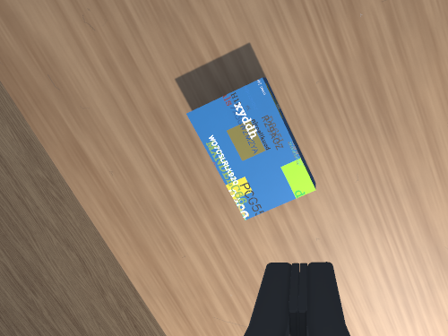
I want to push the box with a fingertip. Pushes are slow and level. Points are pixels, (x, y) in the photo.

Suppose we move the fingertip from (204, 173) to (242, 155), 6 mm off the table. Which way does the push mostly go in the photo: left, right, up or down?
right

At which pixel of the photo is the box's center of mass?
(255, 150)

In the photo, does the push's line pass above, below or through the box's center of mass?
Through it

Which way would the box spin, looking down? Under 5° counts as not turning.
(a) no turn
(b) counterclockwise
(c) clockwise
a
